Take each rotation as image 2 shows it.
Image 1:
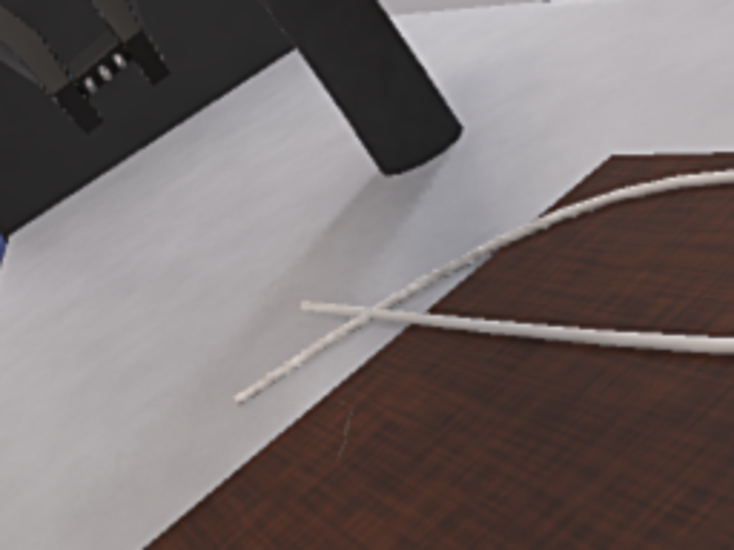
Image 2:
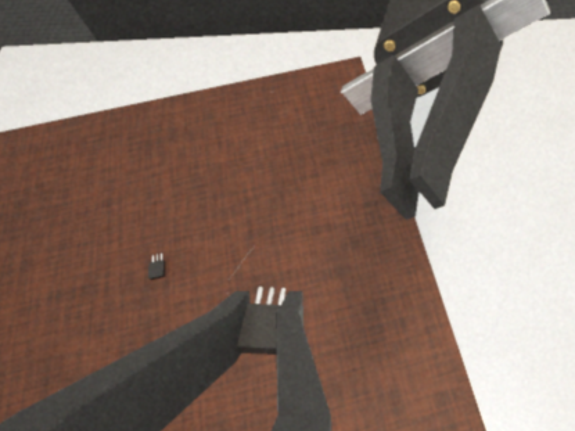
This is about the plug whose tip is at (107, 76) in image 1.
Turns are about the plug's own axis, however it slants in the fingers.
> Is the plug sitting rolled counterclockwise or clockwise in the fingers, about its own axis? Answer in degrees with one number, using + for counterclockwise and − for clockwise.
-5
